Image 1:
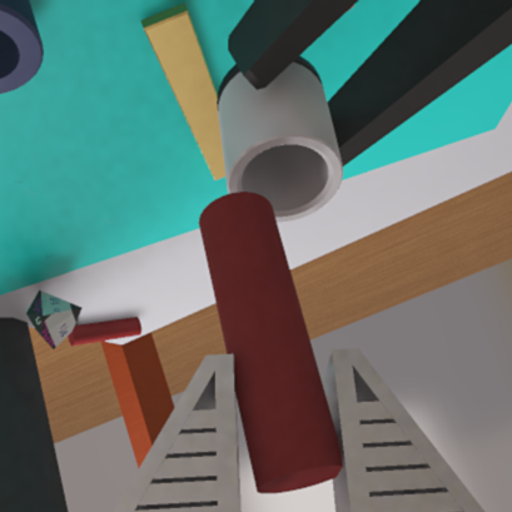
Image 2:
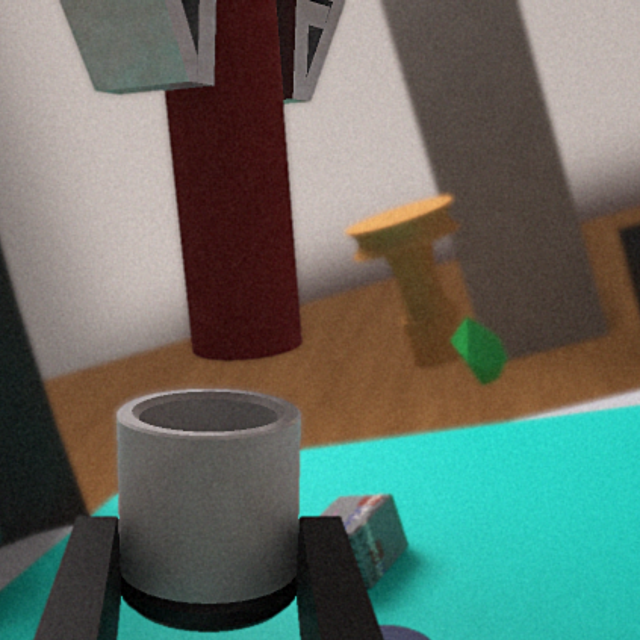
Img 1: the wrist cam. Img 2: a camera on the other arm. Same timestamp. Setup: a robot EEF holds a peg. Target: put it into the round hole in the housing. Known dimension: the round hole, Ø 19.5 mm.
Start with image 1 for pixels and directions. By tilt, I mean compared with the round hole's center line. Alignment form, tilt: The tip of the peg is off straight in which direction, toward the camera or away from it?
The tip is off straight by 4° toward the camera.
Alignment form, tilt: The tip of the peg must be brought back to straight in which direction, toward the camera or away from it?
The tip must be brought back 4° away from the camera.
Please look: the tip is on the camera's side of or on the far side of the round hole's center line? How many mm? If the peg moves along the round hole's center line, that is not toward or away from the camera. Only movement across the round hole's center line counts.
Far side, 0.7 mm
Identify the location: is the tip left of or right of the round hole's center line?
Left
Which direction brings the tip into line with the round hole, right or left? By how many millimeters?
Right, 11.8 mm
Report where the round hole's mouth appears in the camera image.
[285, 183]
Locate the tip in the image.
[236, 218]
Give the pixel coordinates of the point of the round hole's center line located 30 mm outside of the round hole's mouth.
[306, 297]
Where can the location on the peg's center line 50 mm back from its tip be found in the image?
[290, 436]
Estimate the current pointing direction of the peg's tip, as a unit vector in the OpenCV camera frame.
[-0.23, -0.90, 0.37]
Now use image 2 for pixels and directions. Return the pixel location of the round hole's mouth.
[208, 410]
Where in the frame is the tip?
[247, 345]
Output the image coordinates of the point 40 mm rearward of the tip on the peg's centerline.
[221, 64]
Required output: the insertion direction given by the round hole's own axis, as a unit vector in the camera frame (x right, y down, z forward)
[0.00, 0.98, 0.22]
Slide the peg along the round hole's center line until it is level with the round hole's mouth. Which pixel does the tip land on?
[246, 391]
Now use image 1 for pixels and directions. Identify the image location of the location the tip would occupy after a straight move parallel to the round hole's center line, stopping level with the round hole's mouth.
[233, 194]
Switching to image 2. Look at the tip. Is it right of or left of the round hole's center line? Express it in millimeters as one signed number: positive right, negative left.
5.5
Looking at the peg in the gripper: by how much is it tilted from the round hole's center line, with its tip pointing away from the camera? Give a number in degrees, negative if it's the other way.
3
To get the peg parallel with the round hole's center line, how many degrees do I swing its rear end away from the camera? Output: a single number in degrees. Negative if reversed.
3
